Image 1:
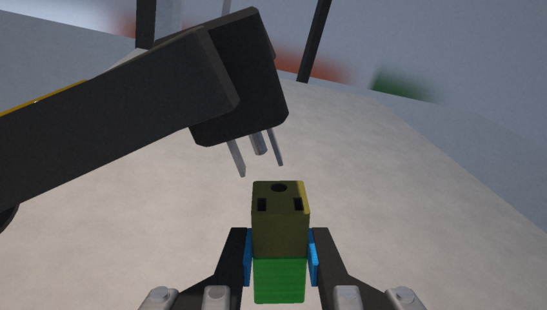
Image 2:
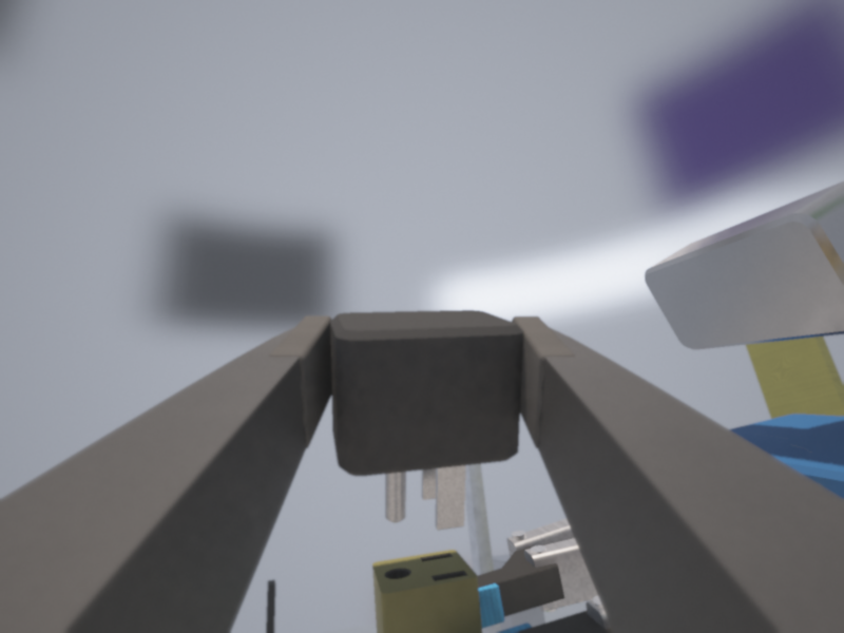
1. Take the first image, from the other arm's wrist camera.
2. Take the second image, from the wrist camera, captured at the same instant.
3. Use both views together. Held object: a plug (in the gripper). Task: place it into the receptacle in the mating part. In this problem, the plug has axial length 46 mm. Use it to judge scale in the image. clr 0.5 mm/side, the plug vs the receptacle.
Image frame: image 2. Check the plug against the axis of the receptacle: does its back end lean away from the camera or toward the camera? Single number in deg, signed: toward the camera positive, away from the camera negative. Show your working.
If it were straight, the plug would be seen about 75° from end-on
It's seen about 59° from end-on
Its back end leans 75 - 59 = 16° toward the camera, so its tip points away from the camera
Final answer: 16
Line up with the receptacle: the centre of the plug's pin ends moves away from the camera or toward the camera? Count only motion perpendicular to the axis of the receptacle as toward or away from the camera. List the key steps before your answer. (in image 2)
Image 2: tip at (420, 514), receptacle at (422, 569)
Image 1: tip at (261, 160), receptacle at (279, 196)
Let g be the gap along the axis, d the offset away from image 2's camera, and s the offset to the right in image 2
s ≈ 0.6 mm
In image 2 it looks 11.2 mm out along the axis: 0.94 g + 0.34 d = 11.2
In image 1 it looks -6.2 mm across the axis (right is positive): 0.99 d - 0.13 s = -6.2
Solving: g = 14.2 mm, d = -6.2 mm
Final answer: Away
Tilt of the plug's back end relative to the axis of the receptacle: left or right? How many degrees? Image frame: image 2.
Right, 5°
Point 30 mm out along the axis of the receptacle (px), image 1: (280, 116)
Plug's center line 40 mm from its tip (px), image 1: (218, 42)
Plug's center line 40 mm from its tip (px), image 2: (422, 345)
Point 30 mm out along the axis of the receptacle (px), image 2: (412, 441)
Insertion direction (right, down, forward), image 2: [0.08, 0.99, -0.14]
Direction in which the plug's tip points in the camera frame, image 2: [-0.01, 0.99, 0.15]
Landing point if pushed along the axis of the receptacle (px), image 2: (425, 579)
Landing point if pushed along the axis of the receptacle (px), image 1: (262, 195)
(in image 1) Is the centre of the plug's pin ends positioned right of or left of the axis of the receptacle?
Left
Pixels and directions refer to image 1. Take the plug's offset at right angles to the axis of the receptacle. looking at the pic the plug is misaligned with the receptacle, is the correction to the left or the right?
to the right
